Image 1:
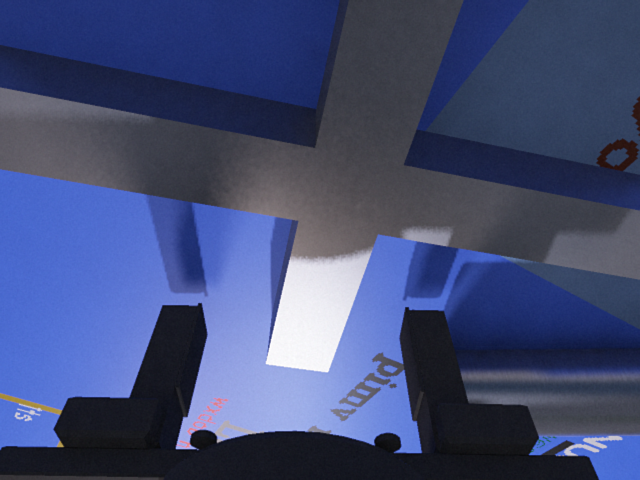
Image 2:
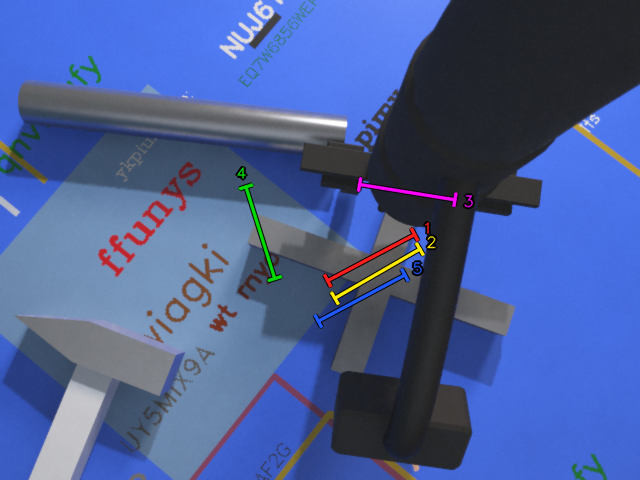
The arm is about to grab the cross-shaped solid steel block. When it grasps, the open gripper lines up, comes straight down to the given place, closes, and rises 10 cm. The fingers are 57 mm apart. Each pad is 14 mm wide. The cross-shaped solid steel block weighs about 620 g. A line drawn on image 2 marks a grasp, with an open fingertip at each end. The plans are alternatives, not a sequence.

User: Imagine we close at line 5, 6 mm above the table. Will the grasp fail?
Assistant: Yes.

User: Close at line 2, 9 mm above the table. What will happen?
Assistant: It's held firmly, and lifts cleanly.
